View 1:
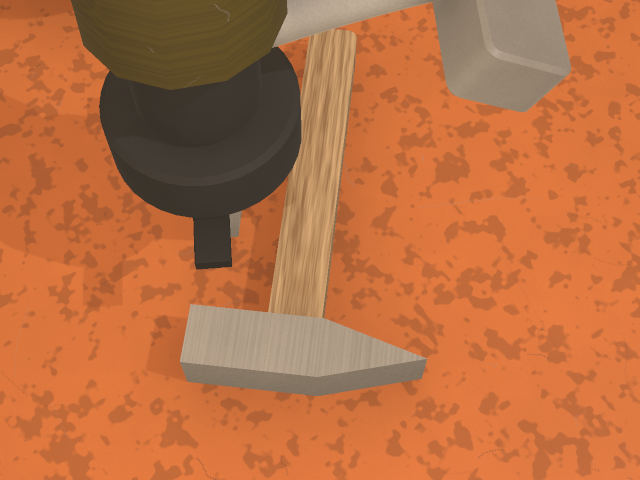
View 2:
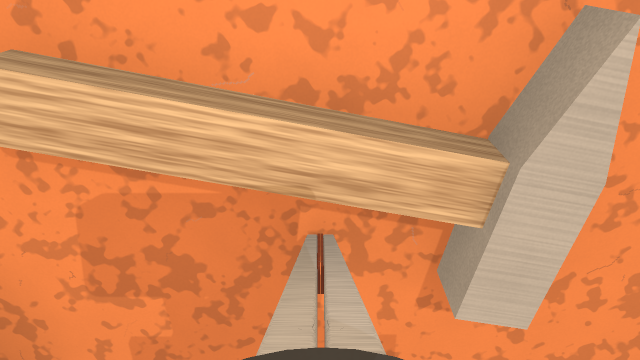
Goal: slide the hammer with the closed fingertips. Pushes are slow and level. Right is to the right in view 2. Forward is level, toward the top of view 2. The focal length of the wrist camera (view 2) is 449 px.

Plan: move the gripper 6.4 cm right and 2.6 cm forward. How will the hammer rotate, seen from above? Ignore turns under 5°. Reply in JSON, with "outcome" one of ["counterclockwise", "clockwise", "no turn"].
{"outcome": "no turn"}
